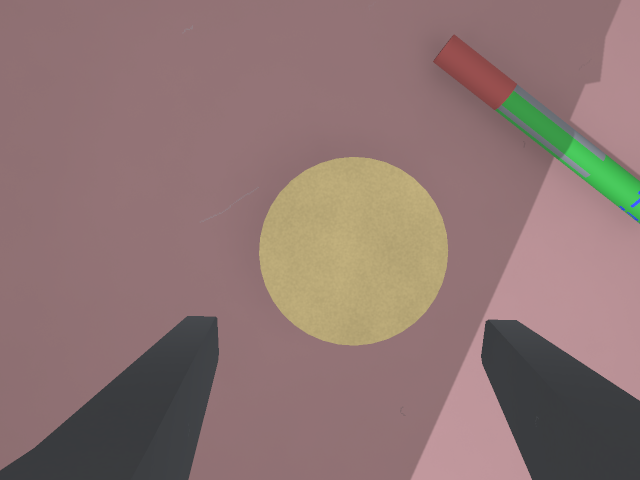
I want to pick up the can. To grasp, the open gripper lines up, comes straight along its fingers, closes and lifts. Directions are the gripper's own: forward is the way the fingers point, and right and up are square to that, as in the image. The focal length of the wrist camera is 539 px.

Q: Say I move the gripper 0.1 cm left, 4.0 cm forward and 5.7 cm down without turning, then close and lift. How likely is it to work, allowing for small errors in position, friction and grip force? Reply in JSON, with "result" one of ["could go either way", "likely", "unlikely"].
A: {"result": "unlikely"}

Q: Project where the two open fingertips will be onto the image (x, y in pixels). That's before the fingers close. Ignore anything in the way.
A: (241, 427) and (427, 428)

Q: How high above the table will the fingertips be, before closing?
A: 10.3 cm
